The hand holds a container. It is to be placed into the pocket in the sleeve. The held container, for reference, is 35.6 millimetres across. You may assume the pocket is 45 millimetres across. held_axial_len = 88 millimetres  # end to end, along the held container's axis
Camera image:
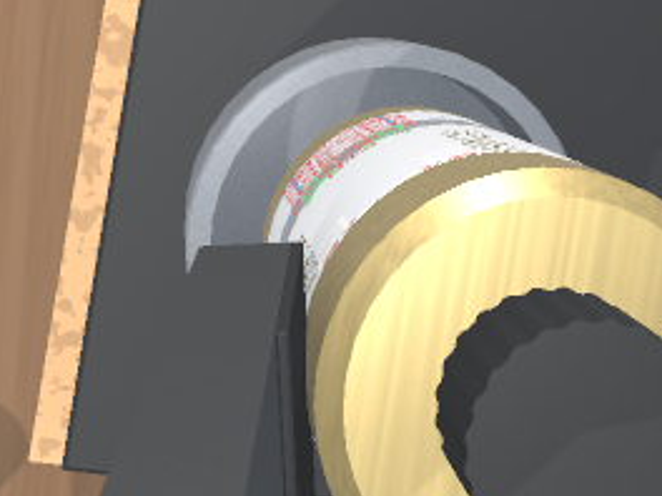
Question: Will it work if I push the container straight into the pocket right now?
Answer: Yes. It's lined up and straight, so slide it straight in.
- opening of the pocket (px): [389, 243]
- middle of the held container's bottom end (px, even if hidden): [403, 245]
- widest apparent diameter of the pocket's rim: 356 px
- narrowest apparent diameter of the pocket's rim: 345 px
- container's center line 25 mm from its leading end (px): [436, 281]
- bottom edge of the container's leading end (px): [403, 369]
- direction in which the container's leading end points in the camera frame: [-0.17, -0.04, 0.98]
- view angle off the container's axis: 12 degrees
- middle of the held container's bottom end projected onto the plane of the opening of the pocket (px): [401, 244]
